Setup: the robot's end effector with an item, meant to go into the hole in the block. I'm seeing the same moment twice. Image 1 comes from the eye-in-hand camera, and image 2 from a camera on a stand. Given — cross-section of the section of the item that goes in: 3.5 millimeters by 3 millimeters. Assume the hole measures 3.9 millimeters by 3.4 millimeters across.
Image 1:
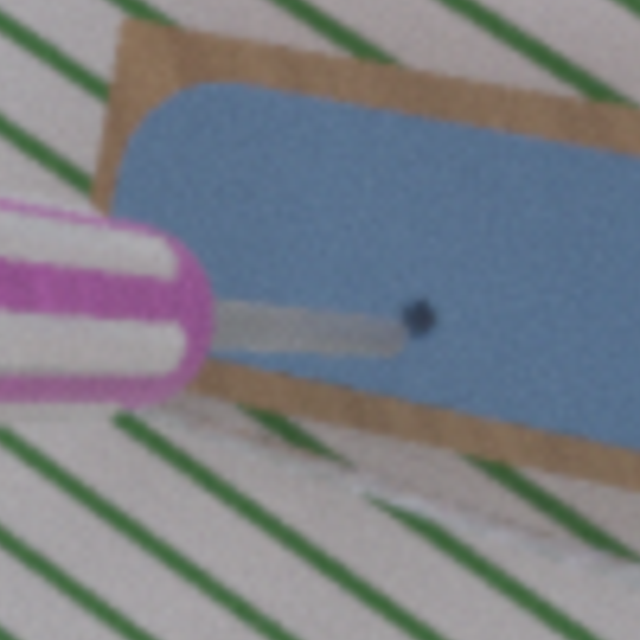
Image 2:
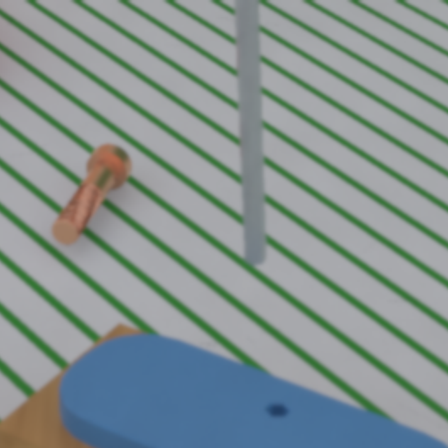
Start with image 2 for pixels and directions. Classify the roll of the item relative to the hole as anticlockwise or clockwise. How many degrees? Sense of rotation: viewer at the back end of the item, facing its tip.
Hard to tell from this view: somewhere between 2.0 deg anticlockwise and 33.0 deg anticlockwise. I'd look again from closer, or from another side.
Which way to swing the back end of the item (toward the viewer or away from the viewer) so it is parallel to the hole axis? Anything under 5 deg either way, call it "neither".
neither
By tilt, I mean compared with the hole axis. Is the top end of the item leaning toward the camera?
Yes
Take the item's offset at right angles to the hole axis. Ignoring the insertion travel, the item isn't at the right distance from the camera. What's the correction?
Bring it closer to the camera.
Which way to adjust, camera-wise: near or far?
Near.
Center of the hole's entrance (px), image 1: (417, 319)
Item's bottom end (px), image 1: (391, 337)
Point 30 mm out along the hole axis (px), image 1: (323, 326)
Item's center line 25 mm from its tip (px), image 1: (318, 331)
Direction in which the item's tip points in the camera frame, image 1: [0.26, -0.02, 0.97]
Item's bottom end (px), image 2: (255, 260)
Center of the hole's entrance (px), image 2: (278, 409)
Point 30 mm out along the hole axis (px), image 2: (286, 254)
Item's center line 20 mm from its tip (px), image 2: (251, 150)
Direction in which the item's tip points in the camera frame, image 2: [0.06, 0.79, 0.61]
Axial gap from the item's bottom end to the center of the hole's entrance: 26.9 mm
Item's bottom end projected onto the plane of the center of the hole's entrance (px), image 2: (249, 398)
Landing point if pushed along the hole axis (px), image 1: (470, 330)
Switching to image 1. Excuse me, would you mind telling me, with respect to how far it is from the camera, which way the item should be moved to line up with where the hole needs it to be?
Farther from the camera
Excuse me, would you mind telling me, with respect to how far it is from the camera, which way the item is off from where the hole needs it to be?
Too near the camera
